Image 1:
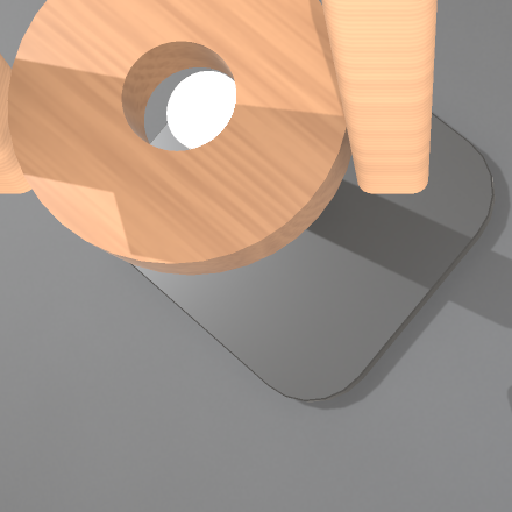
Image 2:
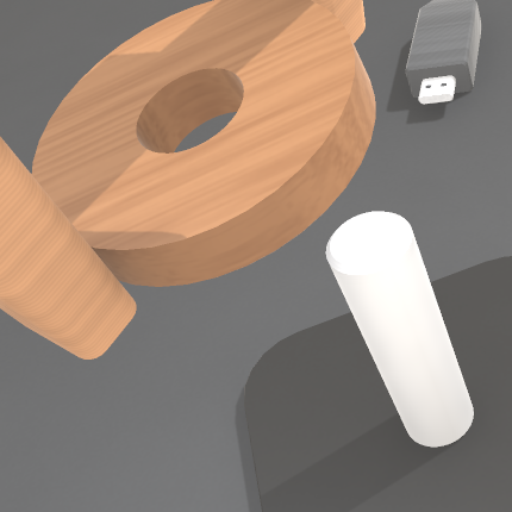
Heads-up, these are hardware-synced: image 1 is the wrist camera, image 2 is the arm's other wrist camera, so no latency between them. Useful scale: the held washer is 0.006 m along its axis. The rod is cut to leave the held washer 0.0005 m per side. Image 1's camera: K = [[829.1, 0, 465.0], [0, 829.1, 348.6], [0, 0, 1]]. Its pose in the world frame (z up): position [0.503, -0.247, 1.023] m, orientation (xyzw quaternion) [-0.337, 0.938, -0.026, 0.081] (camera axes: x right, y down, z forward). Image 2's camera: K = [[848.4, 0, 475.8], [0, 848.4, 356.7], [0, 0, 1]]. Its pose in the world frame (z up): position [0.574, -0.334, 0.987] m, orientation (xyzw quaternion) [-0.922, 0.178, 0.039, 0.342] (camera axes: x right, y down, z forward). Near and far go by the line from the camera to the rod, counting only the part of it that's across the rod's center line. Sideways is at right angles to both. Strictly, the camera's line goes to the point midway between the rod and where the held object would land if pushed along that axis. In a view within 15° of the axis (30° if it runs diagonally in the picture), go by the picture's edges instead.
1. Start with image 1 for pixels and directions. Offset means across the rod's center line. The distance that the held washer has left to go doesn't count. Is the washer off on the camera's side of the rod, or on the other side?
the camera's side
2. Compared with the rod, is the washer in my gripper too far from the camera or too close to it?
It's too close to the camera.
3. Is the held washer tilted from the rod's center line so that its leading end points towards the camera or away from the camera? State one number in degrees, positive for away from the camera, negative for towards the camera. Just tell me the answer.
5.4
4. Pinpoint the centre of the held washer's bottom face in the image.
(197, 118)
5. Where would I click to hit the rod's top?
(202, 107)
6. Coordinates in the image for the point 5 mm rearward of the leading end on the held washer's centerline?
(183, 100)
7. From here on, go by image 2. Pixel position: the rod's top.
(367, 238)
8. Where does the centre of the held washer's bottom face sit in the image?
(219, 151)
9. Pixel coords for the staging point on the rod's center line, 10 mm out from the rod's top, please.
(342, 176)
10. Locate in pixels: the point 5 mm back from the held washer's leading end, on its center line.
(196, 118)
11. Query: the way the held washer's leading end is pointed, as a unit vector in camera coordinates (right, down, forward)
[0.25, 0.51, 0.82]
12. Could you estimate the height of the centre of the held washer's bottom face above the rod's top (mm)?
18 mm
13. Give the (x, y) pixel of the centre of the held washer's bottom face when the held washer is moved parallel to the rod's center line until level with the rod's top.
(277, 262)
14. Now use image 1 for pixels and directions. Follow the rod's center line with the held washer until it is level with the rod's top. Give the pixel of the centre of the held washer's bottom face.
(255, 166)
